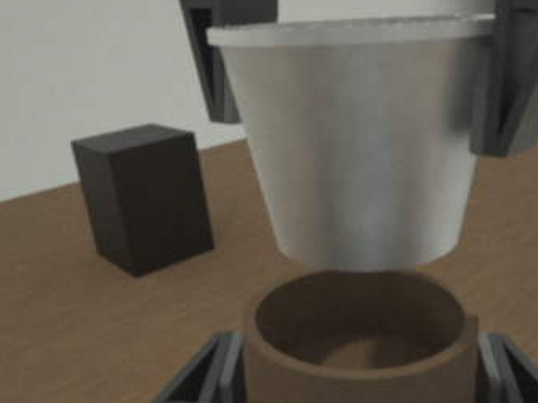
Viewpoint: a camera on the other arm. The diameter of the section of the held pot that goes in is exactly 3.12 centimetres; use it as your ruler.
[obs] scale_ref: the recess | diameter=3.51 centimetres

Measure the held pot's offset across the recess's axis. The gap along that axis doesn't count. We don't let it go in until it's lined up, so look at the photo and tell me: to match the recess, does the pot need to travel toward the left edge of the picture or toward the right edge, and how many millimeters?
Toward the left edge, 1 mm
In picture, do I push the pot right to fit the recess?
No
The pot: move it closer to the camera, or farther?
Closer
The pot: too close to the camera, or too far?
Too far
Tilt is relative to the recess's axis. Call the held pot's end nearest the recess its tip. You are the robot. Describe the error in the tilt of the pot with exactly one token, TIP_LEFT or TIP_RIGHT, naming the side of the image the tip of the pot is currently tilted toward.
TIP_RIGHT
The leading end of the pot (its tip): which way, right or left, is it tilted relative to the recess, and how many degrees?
Right, 2°
